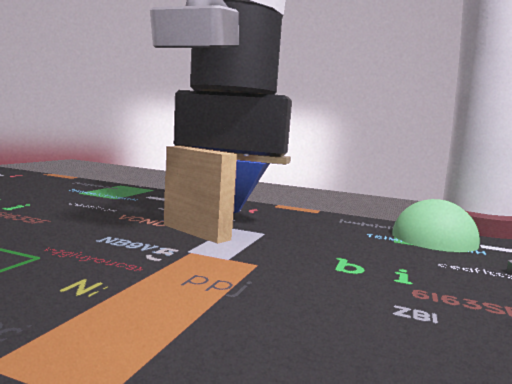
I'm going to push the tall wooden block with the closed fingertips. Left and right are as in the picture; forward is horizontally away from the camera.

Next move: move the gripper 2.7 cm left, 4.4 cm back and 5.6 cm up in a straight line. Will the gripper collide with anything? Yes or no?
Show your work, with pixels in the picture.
Path of the gripper's tip: (226, 211) to (190, 148)
Height above the table: 1.3 cm to 6.8 cm
After 0.1 cm, a finger hits the tall wooden block at (185, 155).
Answer: Yes
